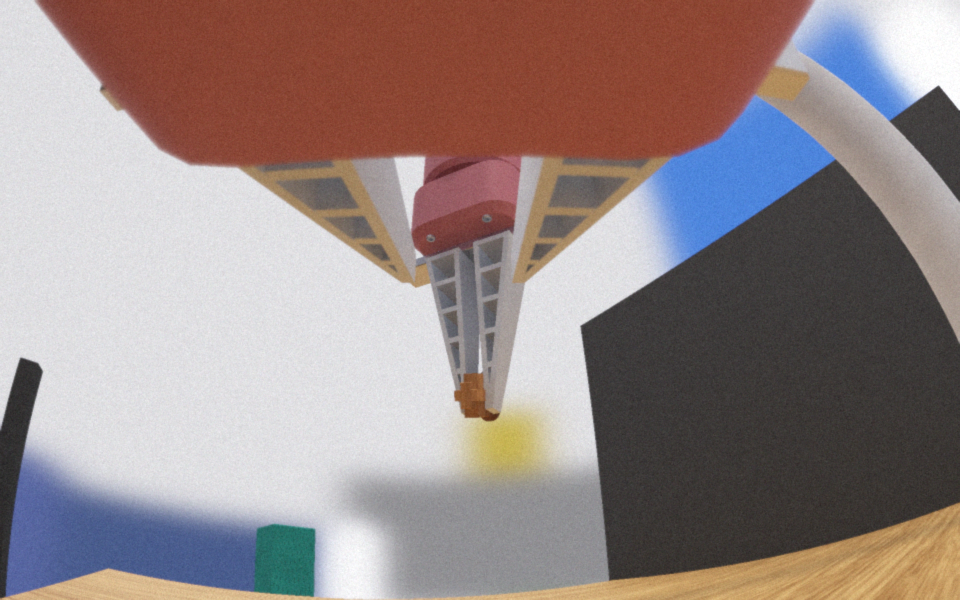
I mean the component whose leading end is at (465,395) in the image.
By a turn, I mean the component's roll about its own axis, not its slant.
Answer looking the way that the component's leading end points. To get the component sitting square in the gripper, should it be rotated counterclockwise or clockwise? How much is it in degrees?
8° clockwise
